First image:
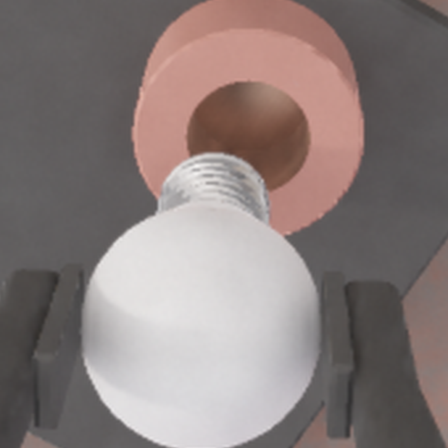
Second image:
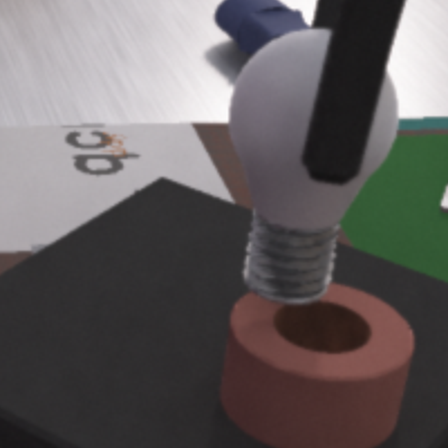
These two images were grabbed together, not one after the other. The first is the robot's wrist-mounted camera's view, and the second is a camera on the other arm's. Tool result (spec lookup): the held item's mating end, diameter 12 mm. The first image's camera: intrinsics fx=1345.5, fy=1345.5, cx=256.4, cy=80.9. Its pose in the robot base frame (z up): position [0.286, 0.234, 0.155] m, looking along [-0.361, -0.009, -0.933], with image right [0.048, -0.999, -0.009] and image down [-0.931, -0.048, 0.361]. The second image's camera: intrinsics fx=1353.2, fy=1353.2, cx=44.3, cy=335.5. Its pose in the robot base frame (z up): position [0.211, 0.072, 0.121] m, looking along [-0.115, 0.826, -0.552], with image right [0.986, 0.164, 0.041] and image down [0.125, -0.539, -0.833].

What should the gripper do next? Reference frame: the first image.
Move the held item 3.2 mm right and 5.7 mm closer to the camera. Then push it straight in.
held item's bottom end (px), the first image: [215, 200]
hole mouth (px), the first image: [248, 139]
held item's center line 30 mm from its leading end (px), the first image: [198, 354]
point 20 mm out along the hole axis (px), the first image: [245, 223]
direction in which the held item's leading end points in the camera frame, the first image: [0.02, -0.36, 0.93]
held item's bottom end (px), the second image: [285, 284]
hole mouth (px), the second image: [321, 326]
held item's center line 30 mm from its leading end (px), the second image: [317, 82]
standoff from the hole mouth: 4.0 mm
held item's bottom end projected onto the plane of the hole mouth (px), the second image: [281, 308]
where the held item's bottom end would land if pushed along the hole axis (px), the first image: [216, 184]
